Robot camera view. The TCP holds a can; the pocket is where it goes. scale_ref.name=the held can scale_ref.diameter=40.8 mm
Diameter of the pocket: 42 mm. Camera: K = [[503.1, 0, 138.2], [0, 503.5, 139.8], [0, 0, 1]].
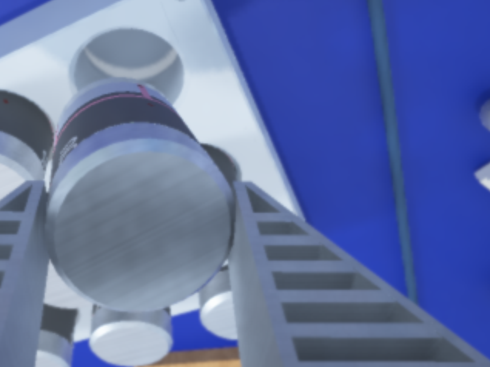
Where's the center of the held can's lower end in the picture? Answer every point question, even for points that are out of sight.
(118, 136)

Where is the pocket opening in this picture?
(129, 81)

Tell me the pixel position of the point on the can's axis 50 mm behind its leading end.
(135, 202)

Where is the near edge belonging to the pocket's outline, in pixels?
(131, 30)

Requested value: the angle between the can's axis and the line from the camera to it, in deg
19 degrees

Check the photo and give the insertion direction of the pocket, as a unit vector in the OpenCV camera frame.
[0.00, -0.63, 0.77]

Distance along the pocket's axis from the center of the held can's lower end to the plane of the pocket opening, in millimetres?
32.2 mm

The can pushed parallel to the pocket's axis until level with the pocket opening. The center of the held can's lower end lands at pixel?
(121, 83)

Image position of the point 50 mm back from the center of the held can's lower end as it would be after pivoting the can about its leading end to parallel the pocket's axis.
(111, 261)

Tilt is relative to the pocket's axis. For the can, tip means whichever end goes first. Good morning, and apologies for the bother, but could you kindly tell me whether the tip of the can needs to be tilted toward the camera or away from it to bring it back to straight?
Toward

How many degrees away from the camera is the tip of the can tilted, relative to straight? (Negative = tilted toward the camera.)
21°

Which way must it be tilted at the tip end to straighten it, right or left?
right

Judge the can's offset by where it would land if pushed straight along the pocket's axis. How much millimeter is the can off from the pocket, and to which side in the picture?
3.0 mm to the left

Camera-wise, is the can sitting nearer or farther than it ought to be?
farther

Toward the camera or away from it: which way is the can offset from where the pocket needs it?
Away
